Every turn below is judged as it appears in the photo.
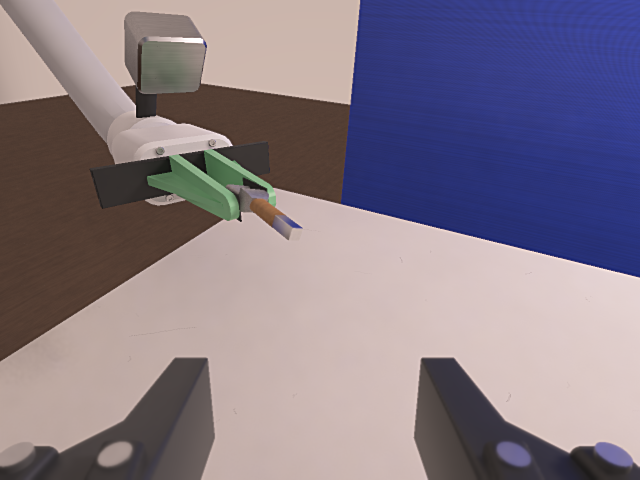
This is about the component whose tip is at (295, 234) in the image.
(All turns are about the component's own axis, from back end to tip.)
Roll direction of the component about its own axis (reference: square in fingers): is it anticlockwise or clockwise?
clockwise
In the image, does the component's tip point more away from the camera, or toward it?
toward
